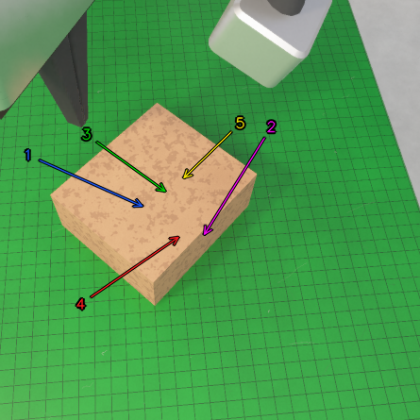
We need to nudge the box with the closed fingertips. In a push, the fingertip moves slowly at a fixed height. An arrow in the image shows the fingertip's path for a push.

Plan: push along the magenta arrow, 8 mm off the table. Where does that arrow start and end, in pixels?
From [264, 137] to [204, 234]

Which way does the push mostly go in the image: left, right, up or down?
down

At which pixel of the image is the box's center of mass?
[155, 200]

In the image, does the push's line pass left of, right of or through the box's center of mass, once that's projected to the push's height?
Right of it

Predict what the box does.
It slides, and turns clockwise by about 30° (seen from above).
